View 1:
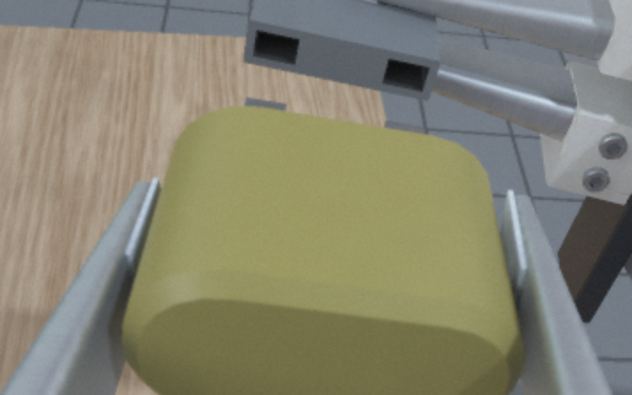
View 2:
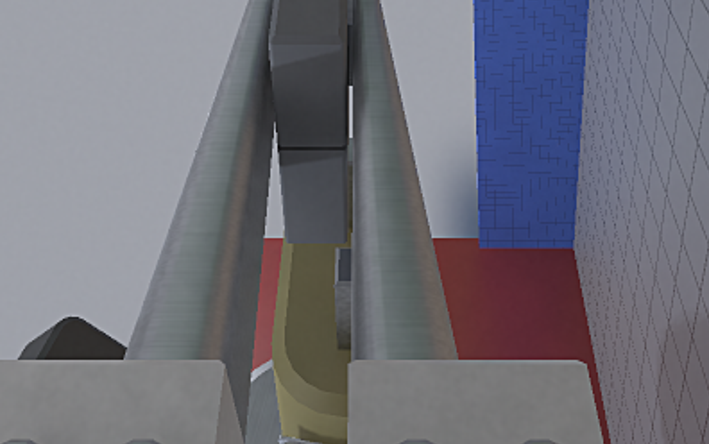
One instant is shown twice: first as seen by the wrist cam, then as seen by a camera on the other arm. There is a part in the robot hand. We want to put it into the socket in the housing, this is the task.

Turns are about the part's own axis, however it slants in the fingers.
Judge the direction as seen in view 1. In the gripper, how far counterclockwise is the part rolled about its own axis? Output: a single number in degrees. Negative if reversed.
-10
